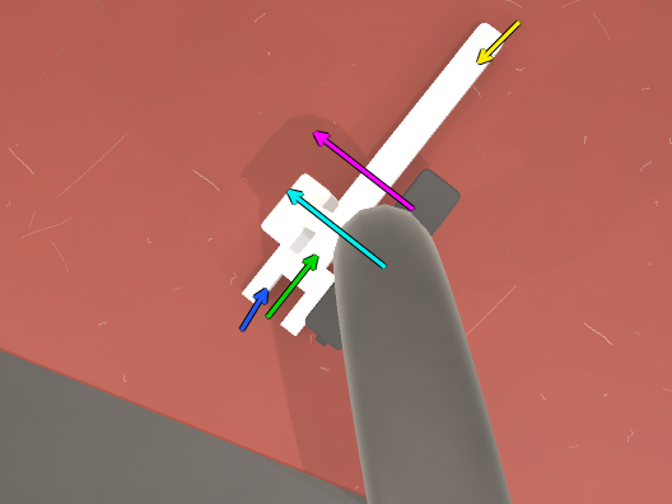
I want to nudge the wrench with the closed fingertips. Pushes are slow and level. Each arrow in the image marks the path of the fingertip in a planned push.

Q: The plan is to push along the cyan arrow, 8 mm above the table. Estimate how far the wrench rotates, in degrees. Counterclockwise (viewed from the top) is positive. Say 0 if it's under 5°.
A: -24
